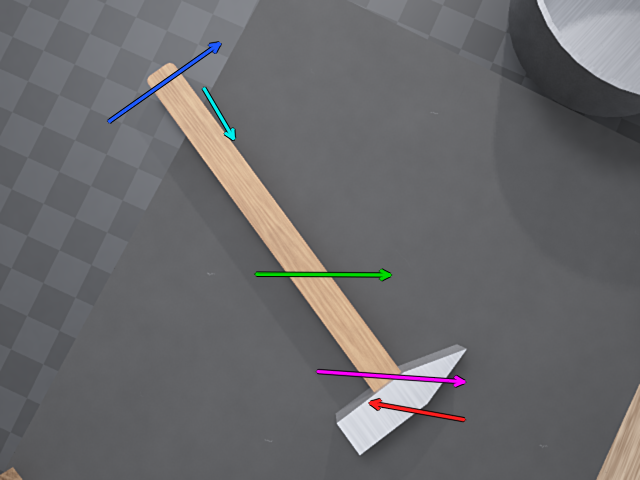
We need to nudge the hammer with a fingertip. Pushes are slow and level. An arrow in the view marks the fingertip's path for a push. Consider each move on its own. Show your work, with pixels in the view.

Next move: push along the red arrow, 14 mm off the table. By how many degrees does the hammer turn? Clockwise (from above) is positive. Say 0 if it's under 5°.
Center of mass: (374, 370)
Path: (463, 419) to (371, 403)
Looking along the push, its line passes 19 mm left of the center of mass.
Pushing on the left turns it clockwise.
Answer: 9

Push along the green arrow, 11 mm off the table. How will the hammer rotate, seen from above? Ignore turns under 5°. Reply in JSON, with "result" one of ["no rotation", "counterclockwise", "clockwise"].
Center of mass: (374, 370)
Path: (256, 274) to (389, 274)
Looking along the push, its line passes 60 mm left of the center of mass.
Pushing on the left turns it clockwise.
Answer: {"result": "clockwise"}
